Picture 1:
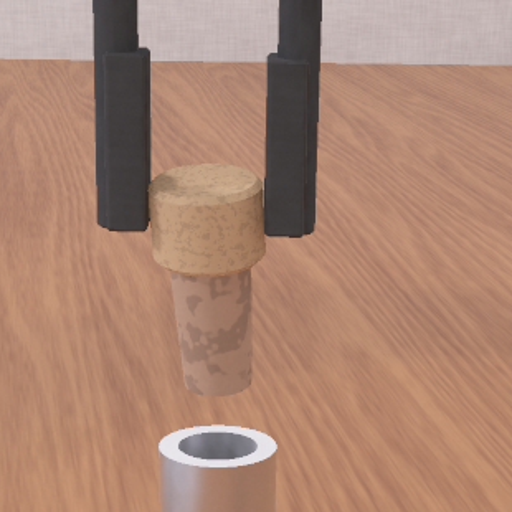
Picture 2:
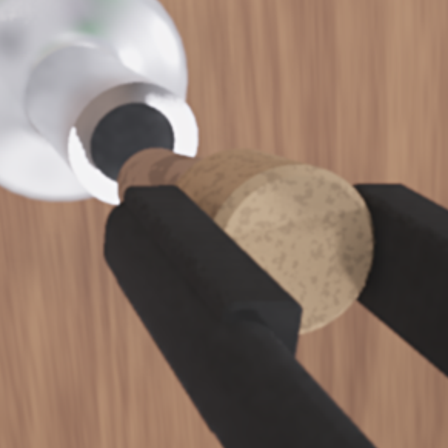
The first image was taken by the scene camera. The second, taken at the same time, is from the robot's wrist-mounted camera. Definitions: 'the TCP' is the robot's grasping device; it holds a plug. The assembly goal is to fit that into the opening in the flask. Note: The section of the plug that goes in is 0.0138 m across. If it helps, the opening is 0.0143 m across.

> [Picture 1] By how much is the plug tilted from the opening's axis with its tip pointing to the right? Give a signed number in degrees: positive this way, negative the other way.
3

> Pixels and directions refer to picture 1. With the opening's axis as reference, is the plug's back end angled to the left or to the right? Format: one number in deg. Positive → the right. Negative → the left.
-3

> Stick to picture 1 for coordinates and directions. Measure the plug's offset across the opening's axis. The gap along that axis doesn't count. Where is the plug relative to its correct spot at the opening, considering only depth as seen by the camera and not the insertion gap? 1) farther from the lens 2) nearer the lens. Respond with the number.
1

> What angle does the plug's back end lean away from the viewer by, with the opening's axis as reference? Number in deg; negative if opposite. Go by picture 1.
-8

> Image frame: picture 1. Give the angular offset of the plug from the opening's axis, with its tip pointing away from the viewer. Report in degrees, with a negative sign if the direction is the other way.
8

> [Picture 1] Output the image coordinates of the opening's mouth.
[218, 445]

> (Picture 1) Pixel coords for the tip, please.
[218, 381]

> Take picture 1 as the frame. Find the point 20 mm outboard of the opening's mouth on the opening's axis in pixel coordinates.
[217, 339]

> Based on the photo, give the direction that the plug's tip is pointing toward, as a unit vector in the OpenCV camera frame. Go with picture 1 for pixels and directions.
[0.00, 0.86, 0.51]

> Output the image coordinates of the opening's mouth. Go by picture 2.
[132, 144]

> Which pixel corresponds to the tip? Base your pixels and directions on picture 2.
[154, 186]

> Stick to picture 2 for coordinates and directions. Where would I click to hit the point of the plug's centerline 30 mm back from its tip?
[259, 236]

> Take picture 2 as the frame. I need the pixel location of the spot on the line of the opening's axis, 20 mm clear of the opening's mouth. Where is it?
[178, 183]

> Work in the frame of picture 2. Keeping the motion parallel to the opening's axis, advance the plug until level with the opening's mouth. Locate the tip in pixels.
[131, 165]

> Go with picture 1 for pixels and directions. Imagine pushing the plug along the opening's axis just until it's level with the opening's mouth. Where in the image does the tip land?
[218, 438]
